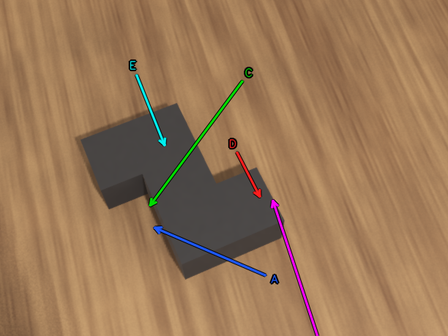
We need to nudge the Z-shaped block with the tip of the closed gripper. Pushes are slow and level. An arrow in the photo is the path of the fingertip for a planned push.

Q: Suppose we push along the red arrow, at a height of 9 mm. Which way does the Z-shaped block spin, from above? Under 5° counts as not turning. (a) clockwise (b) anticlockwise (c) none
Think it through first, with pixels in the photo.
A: The push goes from [237, 152] to [259, 196].
In the photo, it goes mostly down.
The center of mass is at [181, 188].
The push's line passes right of the center of mass.
Pushing down, right of the center of mass, turns it clockwise.
Answer: a
